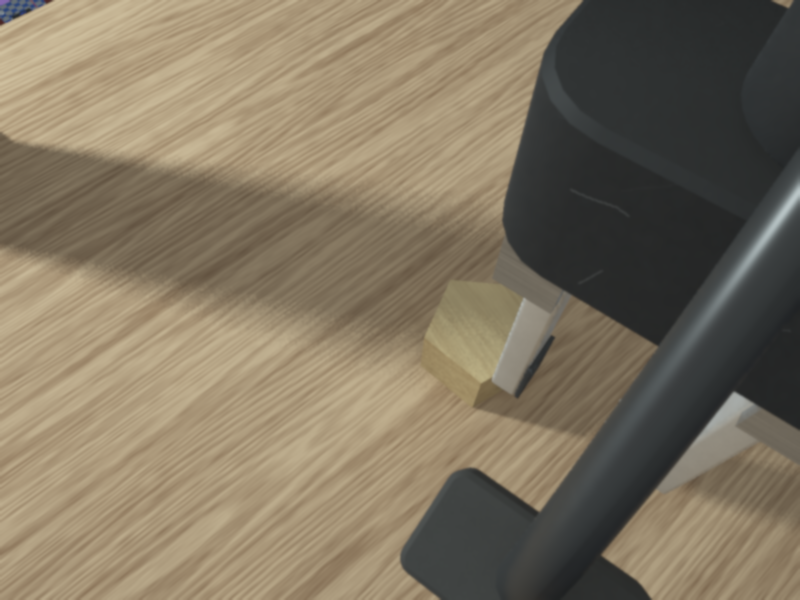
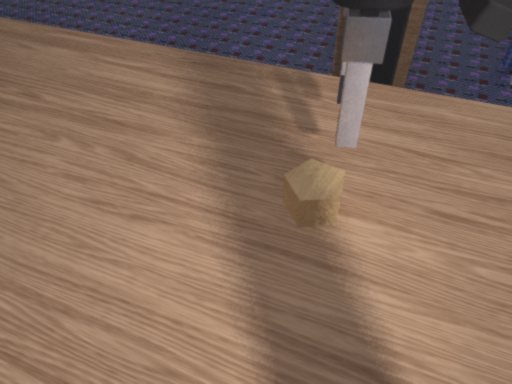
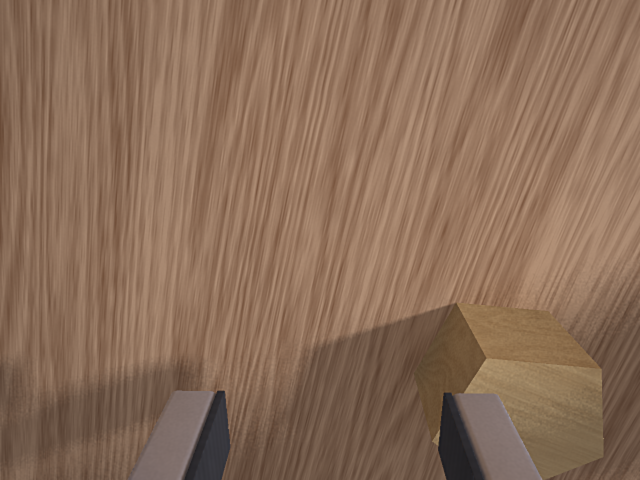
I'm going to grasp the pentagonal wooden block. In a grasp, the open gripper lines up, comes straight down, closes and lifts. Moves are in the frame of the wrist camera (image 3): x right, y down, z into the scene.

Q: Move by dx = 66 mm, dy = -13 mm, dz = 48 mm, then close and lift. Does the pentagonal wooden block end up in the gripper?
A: Yes.
